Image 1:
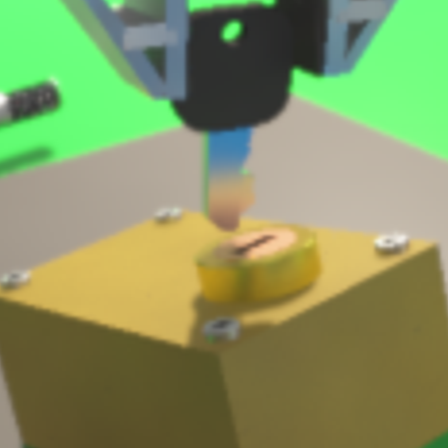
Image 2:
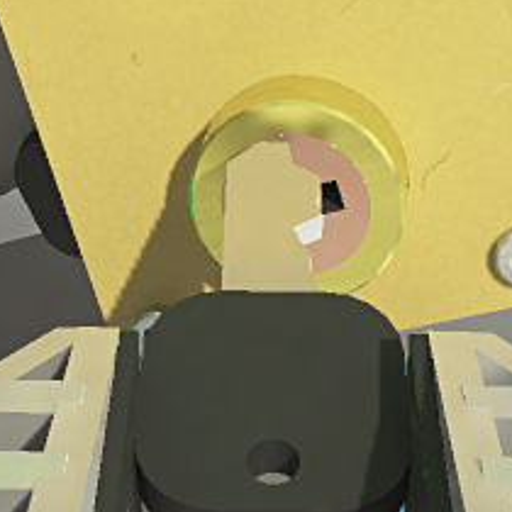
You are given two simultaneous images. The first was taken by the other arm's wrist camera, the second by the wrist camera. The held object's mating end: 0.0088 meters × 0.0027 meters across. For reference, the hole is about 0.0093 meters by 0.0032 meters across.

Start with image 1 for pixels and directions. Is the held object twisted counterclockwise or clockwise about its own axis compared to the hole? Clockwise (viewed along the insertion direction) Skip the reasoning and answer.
clockwise
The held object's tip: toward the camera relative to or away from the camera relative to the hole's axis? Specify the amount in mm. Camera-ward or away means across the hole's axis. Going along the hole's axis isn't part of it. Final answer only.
away, 5.4 mm
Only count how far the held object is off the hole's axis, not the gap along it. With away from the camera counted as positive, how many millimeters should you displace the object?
-5.4 mm
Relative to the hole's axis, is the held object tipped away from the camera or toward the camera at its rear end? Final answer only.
toward
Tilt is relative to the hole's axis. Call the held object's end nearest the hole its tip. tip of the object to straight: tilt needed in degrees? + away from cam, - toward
-12°
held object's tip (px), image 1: x=228, y=228
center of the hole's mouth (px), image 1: x=254, y=244
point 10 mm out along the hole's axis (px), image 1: x=242, y=189
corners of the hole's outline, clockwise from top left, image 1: x=228, y=252, x=267, y=234, x=279, y=236, x=240, y=254
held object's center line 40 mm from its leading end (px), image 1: x=232, y=9
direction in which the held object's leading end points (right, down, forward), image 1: [0.01, 0.89, 0.45]
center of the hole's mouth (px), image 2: x=295, y=204
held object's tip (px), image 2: x=274, y=153
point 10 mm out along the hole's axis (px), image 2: x=282, y=256
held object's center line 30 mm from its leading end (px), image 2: x=273, y=409
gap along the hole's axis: 2.3 mm
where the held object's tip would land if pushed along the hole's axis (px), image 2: x=277, y=142
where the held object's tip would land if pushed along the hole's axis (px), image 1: x=230, y=240
